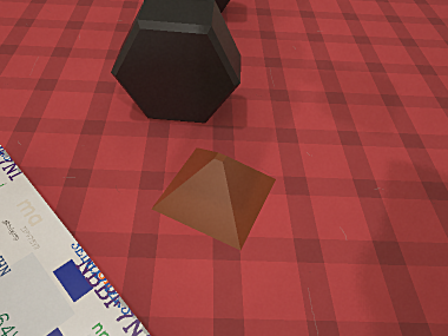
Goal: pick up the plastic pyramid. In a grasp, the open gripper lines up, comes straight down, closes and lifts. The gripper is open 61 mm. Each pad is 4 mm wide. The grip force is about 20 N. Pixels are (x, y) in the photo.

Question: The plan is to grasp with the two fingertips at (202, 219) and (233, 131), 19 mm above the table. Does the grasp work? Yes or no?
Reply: No
